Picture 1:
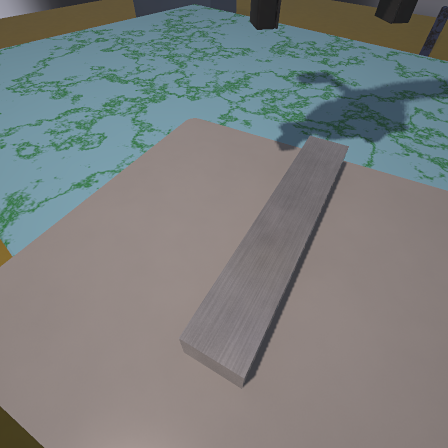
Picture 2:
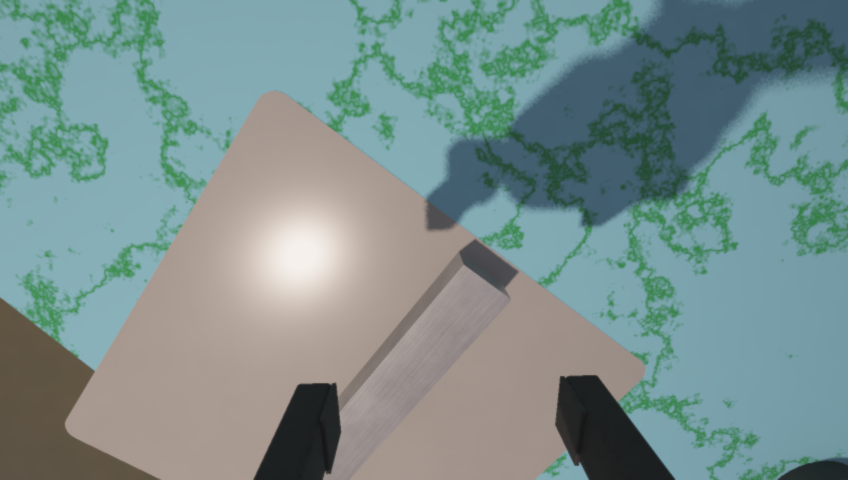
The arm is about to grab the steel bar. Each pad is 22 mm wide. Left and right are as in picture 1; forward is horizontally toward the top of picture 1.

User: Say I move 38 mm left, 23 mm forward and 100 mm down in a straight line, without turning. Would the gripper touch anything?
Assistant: No
